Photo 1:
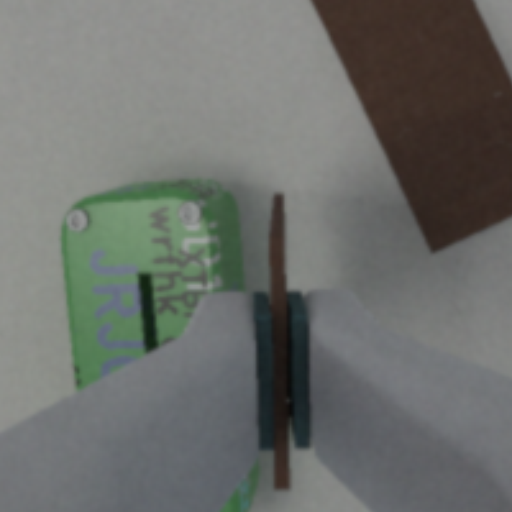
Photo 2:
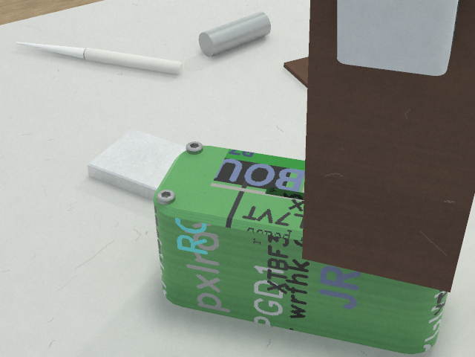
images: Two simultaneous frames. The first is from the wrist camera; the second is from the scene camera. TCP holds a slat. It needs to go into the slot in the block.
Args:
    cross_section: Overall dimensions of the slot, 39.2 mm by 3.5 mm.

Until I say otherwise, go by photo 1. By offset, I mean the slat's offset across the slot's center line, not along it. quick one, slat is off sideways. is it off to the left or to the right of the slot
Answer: to the right
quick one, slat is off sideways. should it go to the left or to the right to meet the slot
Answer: to the left
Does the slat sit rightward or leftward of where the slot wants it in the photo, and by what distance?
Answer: Rightward, 30.7 mm
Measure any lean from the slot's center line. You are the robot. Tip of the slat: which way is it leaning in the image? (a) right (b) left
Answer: b
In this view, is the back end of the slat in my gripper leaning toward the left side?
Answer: No
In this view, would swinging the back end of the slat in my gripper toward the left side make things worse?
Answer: No
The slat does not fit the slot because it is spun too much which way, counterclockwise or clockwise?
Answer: clockwise
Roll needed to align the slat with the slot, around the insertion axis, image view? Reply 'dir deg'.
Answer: ccw 3
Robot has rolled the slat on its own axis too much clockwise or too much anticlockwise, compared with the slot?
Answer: clockwise
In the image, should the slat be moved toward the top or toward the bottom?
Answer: Bottom
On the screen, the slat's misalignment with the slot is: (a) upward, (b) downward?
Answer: (a) upward
